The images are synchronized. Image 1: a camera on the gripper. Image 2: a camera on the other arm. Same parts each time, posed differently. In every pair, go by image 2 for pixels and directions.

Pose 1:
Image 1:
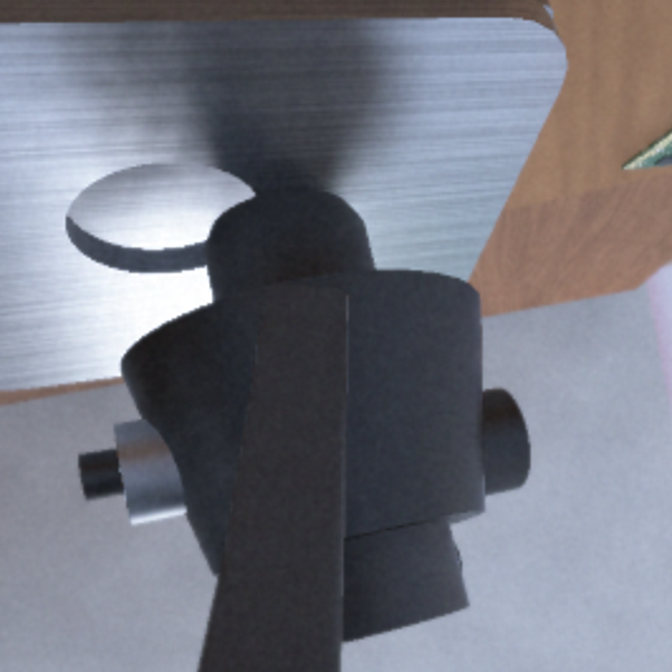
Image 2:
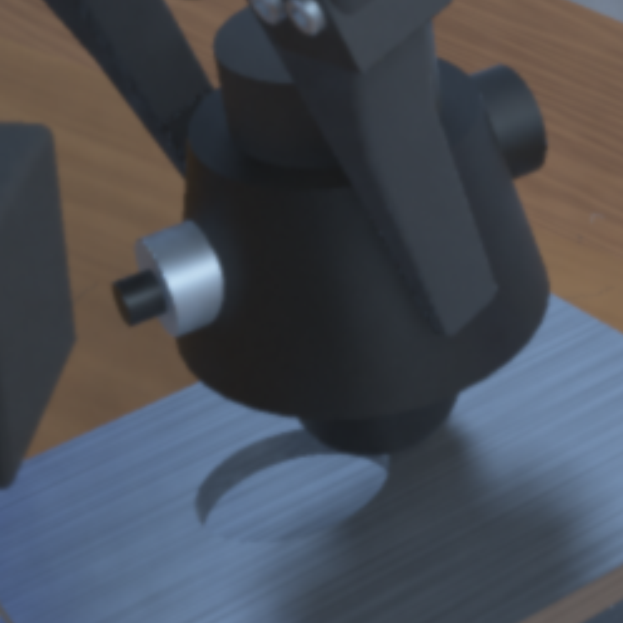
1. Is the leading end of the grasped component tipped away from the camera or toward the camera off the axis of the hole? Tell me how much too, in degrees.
away, 8.0°
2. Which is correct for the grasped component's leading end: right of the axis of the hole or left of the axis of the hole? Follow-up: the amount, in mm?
right, 16.2 mm
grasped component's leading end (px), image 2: [379, 407]
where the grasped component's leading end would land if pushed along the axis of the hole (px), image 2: [383, 427]
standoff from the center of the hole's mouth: 3.9 mm

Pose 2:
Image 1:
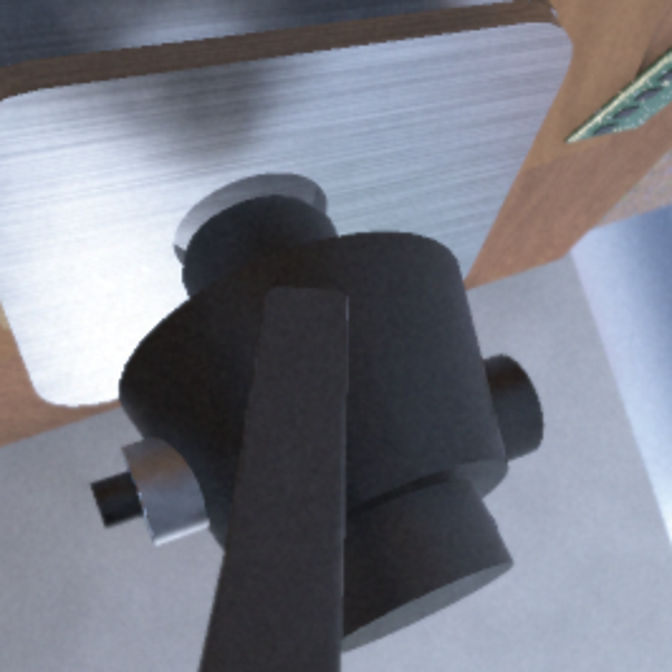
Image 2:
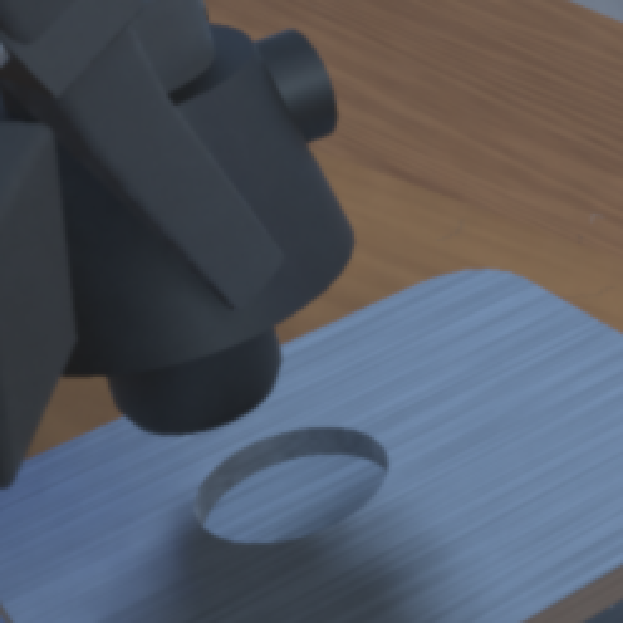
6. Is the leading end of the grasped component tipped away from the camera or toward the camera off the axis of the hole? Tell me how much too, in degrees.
0.0°
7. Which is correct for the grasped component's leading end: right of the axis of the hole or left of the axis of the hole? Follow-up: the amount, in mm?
left, 9.4 mm
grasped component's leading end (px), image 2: [203, 393]
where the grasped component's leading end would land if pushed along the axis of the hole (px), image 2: [222, 460]
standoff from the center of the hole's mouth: 12.8 mm

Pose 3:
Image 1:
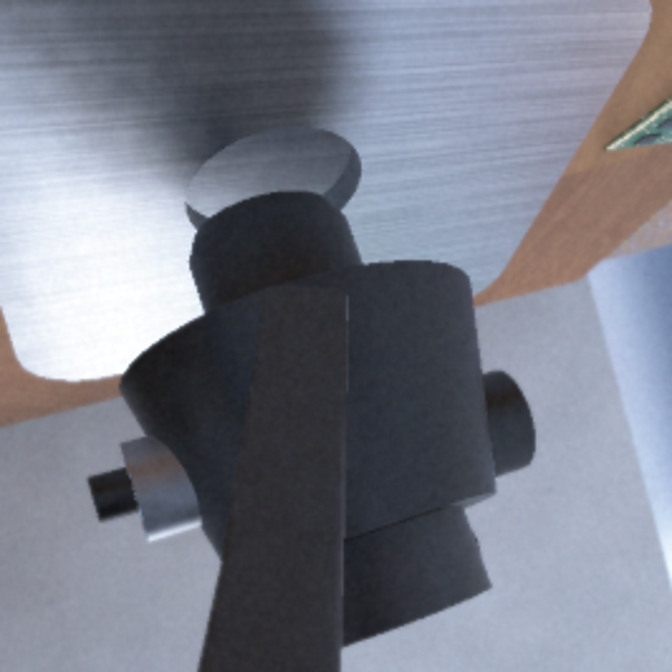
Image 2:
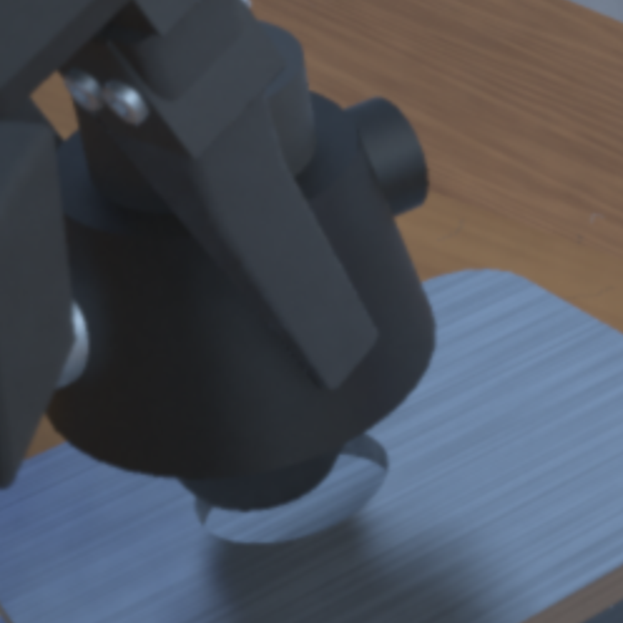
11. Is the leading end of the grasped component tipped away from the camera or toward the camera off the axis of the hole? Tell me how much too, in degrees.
away, 8.1°
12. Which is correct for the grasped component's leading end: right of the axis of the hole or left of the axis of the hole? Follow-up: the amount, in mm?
left, 3.7 mm
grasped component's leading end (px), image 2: [260, 459]
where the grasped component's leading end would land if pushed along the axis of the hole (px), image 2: [270, 494]
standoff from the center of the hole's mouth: 6.7 mm

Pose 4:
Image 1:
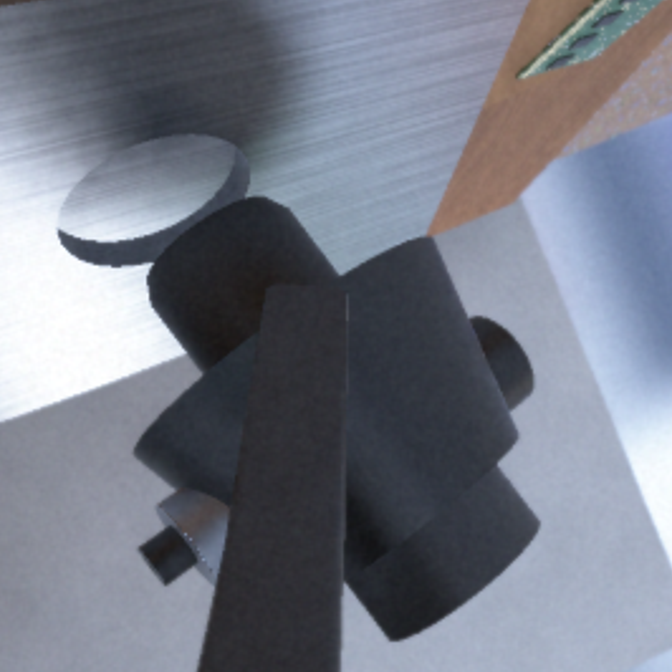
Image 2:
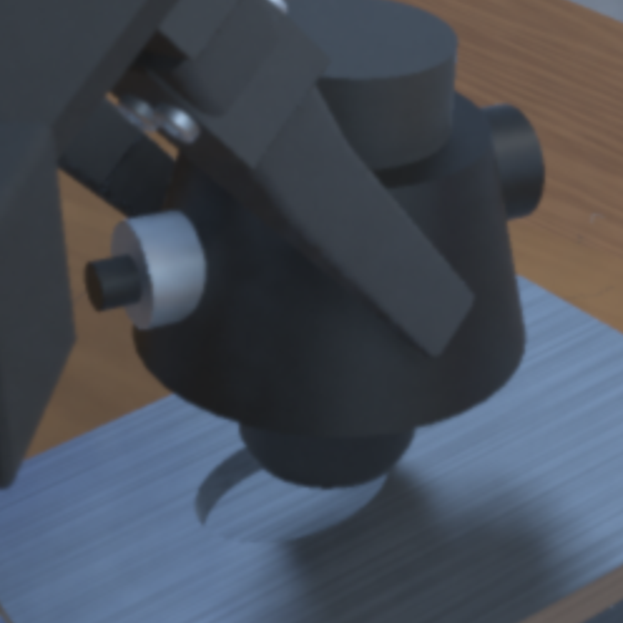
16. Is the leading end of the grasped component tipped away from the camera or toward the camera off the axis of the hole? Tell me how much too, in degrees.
away, 5.4°
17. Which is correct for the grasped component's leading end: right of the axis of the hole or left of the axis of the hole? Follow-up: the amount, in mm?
right, 6.7 mm
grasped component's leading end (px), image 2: [326, 442]
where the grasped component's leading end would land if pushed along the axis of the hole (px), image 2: [335, 477]
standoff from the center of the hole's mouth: 6.4 mm
